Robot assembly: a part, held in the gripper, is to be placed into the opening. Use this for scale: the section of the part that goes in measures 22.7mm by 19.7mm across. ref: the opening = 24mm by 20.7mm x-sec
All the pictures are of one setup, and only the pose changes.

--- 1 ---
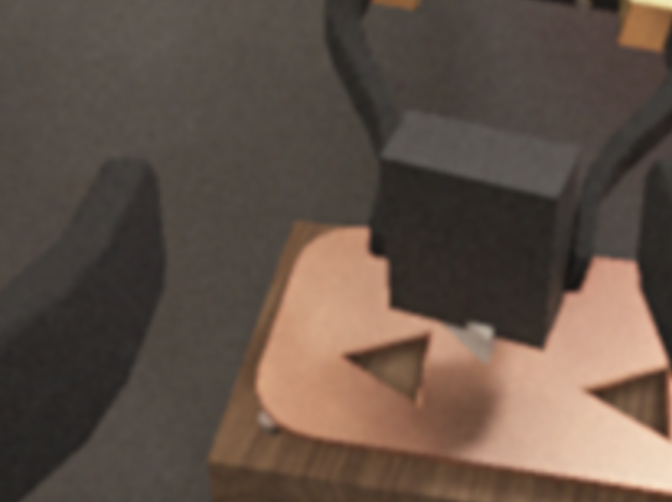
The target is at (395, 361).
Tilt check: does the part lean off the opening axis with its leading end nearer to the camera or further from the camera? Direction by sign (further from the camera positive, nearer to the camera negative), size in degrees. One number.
3
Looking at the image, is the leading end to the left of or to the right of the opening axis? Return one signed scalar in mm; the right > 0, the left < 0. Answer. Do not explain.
18.1
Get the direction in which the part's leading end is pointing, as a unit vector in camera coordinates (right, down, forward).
[0.03, 0.71, 0.71]

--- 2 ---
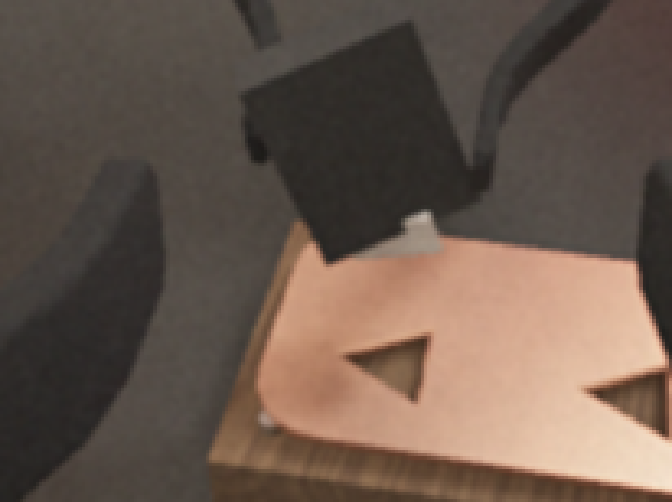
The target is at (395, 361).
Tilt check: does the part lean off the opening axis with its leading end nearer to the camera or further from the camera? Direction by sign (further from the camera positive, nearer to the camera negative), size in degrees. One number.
-5
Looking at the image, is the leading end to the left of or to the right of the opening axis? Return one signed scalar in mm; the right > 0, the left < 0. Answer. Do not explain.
1.1
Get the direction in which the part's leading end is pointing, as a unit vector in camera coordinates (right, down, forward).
[0.35, 0.75, 0.56]

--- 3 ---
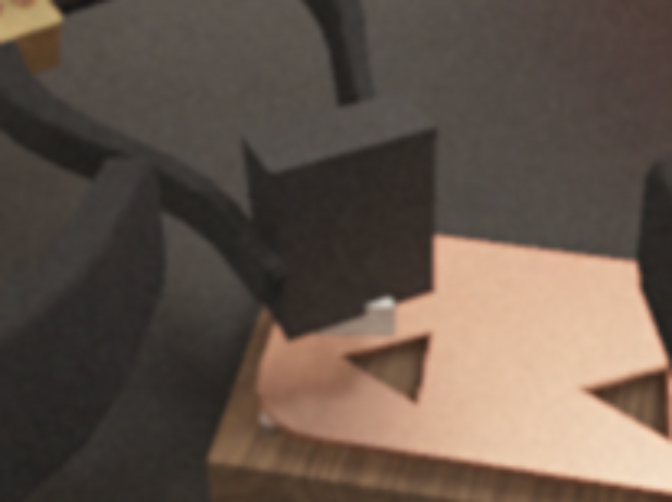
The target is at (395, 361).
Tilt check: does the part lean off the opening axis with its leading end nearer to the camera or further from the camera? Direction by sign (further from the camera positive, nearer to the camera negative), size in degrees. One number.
-3
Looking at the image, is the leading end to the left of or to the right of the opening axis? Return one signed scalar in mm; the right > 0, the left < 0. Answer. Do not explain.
-11.3
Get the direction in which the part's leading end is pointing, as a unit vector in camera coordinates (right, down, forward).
[0.01, 0.78, 0.63]

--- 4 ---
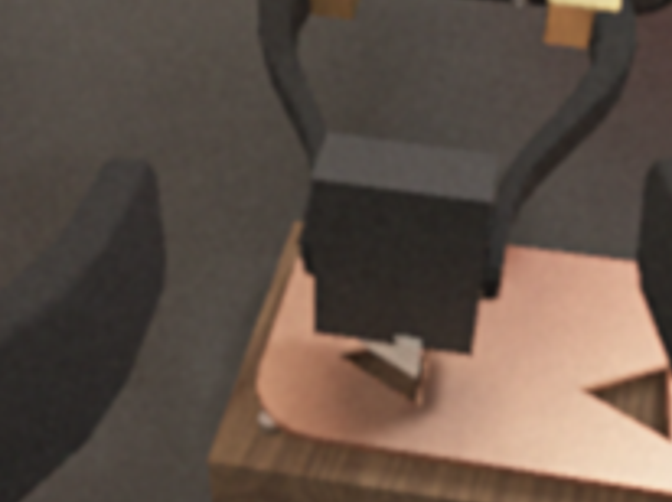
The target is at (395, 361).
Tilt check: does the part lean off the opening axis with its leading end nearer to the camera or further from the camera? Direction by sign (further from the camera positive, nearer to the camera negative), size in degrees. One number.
0
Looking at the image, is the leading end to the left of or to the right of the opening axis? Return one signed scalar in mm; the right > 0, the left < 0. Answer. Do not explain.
0.0
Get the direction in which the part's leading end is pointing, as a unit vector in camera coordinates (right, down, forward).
[-0.04, 0.74, 0.67]

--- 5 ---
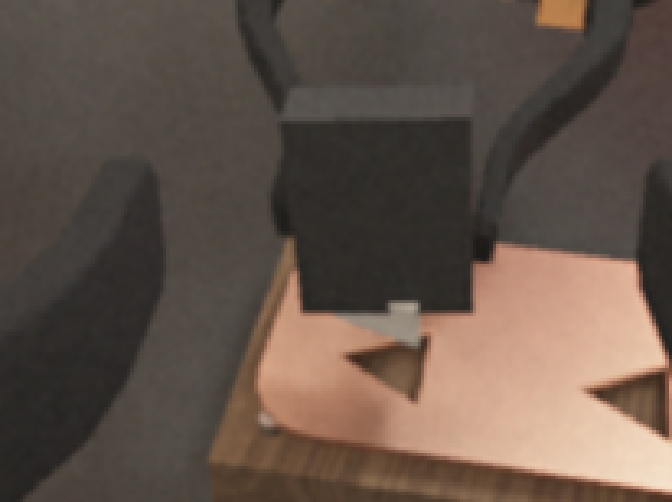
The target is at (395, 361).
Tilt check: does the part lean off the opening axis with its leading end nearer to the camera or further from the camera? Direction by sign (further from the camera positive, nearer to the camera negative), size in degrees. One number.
-10
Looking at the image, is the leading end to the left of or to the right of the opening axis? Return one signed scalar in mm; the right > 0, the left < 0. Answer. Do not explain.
-1.4
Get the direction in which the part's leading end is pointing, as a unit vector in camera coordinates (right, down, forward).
[0.05, 0.85, 0.52]

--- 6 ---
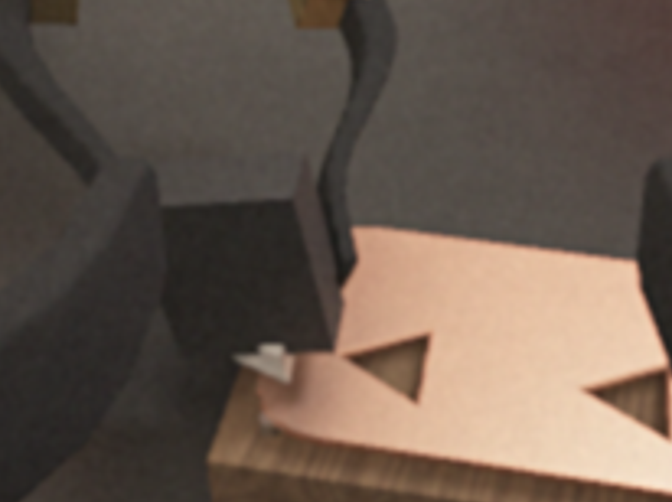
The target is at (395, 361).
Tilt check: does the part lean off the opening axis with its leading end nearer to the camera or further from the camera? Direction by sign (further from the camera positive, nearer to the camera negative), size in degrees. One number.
-1
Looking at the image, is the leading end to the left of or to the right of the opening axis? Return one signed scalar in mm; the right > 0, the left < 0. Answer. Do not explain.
-29.7
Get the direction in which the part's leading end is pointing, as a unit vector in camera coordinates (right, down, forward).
[0.15, 0.74, 0.65]
